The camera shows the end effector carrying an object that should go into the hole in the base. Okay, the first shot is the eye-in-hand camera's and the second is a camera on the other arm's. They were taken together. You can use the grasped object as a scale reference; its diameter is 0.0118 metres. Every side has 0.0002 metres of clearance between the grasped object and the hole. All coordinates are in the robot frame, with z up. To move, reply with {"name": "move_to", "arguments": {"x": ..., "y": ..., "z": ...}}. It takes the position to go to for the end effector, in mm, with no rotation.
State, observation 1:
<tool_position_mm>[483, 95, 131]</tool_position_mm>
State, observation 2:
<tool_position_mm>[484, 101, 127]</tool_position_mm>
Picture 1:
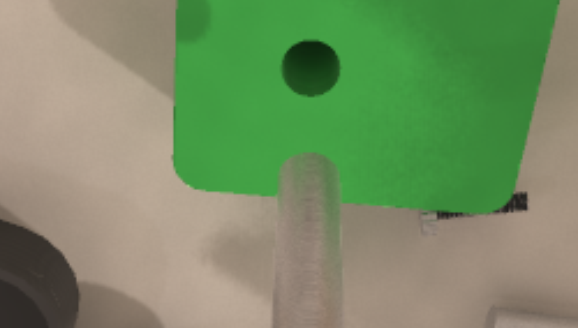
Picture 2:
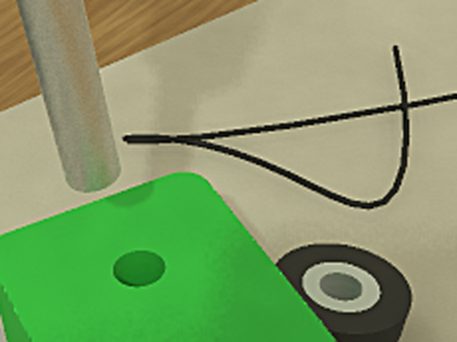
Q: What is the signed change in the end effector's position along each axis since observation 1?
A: [1, 6, -4]
